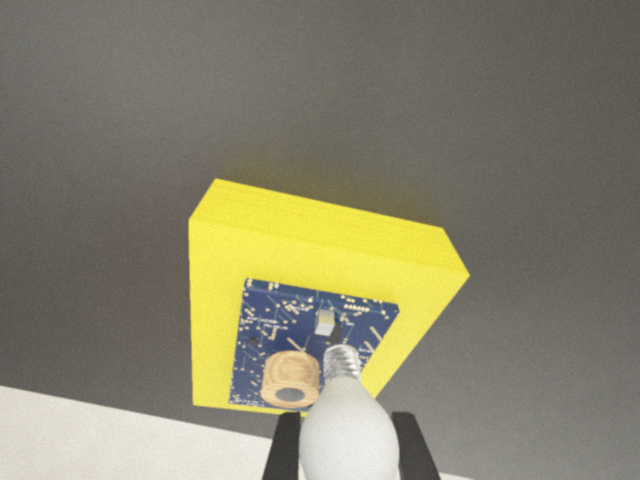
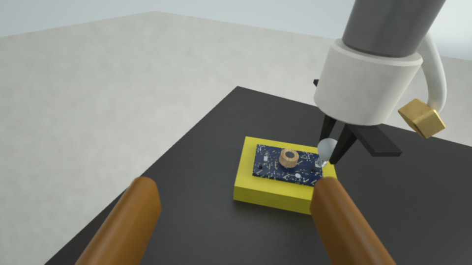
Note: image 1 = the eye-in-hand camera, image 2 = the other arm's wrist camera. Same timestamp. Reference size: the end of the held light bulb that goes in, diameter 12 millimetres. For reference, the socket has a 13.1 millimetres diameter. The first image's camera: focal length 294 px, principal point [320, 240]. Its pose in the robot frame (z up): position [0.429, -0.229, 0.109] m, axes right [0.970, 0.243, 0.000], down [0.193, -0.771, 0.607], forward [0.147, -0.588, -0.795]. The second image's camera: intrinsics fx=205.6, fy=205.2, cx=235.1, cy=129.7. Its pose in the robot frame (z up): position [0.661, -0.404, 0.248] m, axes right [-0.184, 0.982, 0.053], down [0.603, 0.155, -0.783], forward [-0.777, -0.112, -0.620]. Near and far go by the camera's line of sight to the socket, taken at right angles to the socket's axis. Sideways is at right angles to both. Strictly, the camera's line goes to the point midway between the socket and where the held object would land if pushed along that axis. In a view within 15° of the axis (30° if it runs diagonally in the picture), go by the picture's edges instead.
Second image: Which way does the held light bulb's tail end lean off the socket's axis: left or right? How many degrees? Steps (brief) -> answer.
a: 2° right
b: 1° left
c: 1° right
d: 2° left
Leading end at [321, 163]
30 mm back along its center line: [329, 147]
If it were straight, that would be at [328, 147]
The difference has a component of 1.1 px right
At about 0.9 px/mm, that's 1.1 / 0.9 = 1.2 mm
Its tail end leans asin(1.2 / 30) = 2° that way, so its leading end points left
Final answer: a
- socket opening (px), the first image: [290, 395]
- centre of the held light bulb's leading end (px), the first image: [340, 354]
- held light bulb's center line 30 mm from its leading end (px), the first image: [349, 455]
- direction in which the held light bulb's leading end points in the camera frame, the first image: [-0.02, -0.58, 0.82]
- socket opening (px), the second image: [289, 154]
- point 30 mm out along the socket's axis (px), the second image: [294, 138]
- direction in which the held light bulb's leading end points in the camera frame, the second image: [-0.09, 0.77, 0.63]
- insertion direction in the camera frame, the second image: [-0.05, 0.78, 0.62]
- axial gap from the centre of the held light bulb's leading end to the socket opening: 2.7 mm
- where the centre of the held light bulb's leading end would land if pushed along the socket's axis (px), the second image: [320, 165]
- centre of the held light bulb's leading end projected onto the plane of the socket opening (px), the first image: [340, 347]
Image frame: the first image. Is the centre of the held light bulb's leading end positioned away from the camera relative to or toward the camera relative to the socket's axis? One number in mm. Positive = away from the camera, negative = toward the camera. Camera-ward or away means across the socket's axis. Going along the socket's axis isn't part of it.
-36.2
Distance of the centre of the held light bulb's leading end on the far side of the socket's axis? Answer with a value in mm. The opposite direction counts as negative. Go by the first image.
-36.2
